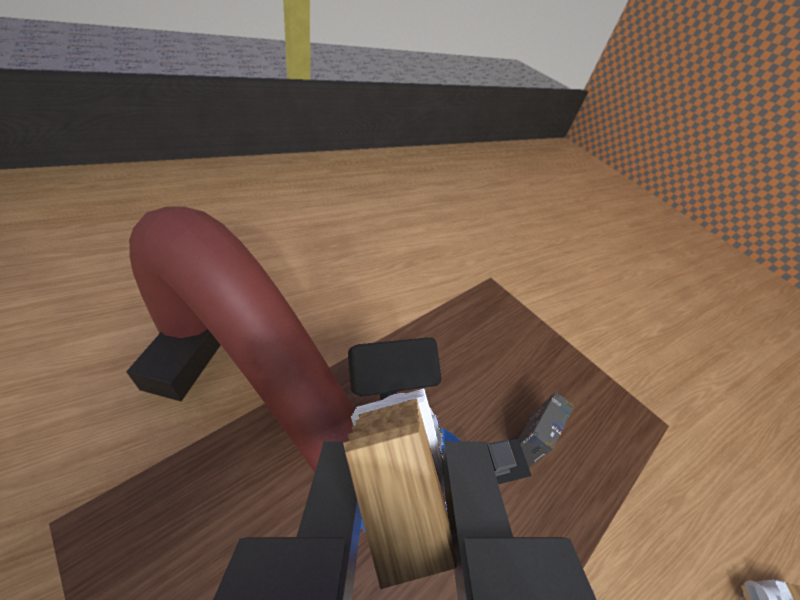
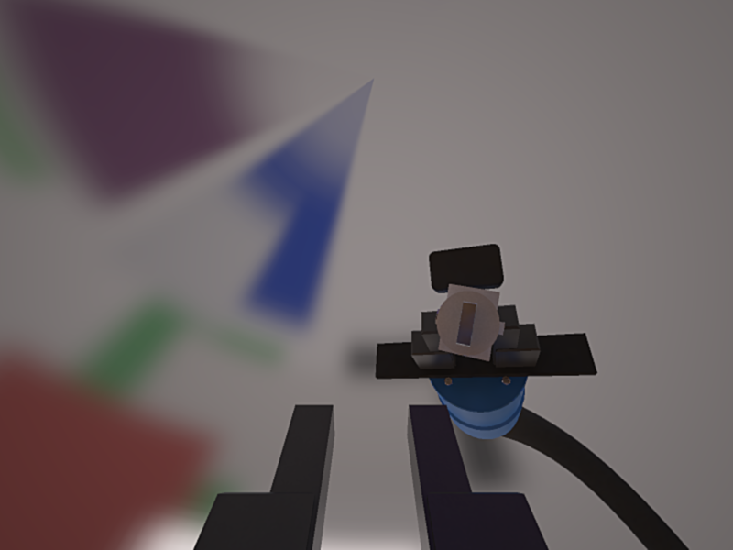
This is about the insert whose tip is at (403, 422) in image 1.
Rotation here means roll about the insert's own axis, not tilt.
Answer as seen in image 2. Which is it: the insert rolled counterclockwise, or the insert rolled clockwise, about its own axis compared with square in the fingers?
Clockwise
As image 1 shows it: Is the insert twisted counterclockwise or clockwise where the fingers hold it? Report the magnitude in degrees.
15 degrees counterclockwise
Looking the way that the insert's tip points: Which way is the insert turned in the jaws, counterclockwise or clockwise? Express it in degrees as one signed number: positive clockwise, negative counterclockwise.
-15
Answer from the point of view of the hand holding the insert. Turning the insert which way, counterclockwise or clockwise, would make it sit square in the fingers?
Clockwise
